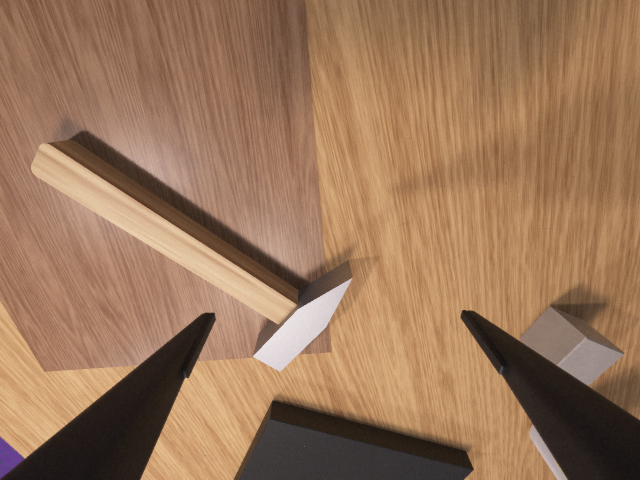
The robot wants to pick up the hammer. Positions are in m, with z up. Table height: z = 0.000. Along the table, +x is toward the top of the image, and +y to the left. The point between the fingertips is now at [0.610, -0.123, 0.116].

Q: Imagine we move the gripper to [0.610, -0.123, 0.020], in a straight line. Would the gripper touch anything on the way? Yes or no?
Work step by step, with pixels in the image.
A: Path of the gripper's tip: [338, 314] to [329, 231]
Height above the table: 0.116 m to 0.020 m
Nothing is in the way.
Answer: No

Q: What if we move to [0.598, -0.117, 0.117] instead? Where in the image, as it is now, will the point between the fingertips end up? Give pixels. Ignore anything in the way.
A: [326, 336]

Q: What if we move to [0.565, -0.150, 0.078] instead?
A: [375, 333]

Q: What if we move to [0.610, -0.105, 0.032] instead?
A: [304, 238]

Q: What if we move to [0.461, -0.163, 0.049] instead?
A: [375, 404]
